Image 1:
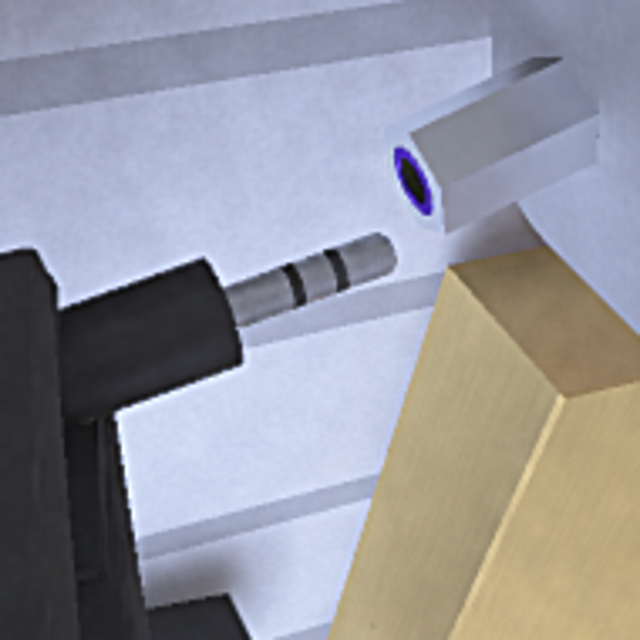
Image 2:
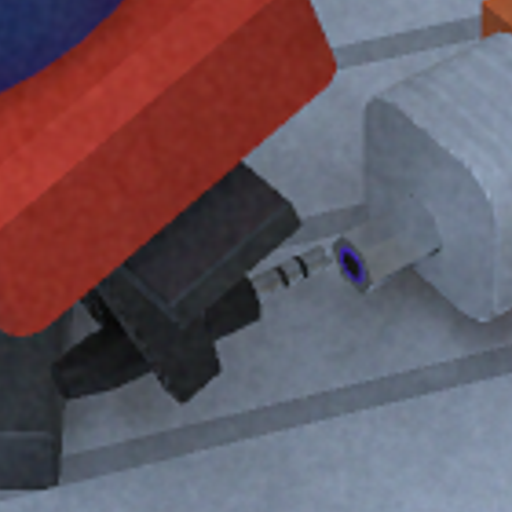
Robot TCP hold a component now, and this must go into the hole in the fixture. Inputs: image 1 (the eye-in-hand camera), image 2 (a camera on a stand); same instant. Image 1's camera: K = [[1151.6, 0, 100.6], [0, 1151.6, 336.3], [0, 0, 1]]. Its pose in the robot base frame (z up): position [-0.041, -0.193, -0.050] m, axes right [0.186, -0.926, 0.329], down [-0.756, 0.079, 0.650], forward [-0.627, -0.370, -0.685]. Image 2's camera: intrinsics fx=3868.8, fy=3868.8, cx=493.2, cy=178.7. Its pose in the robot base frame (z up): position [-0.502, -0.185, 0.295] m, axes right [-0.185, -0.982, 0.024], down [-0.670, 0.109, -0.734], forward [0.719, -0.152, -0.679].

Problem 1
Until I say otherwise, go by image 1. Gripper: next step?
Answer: Tilt the component's tail end 5° down in the image and 2° away from the camera, pivoting on its tip. Move the component 4.2 mm up in the image and 3.3 mm away from the camera. Then slide it straight in.
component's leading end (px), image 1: (389, 250)
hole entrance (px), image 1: (413, 181)
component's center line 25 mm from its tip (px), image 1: (87, 360)
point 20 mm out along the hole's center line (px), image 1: (190, 286)
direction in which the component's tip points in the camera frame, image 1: [0.94, -0.34, 0.06]
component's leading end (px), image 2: (326, 255)
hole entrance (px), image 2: (351, 264)
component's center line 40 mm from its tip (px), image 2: (93, 365)
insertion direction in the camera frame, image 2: [0.78, -0.41, 0.48]
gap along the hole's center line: 5.1 mm
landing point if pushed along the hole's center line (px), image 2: (353, 240)
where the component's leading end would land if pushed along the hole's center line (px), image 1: (448, 222)
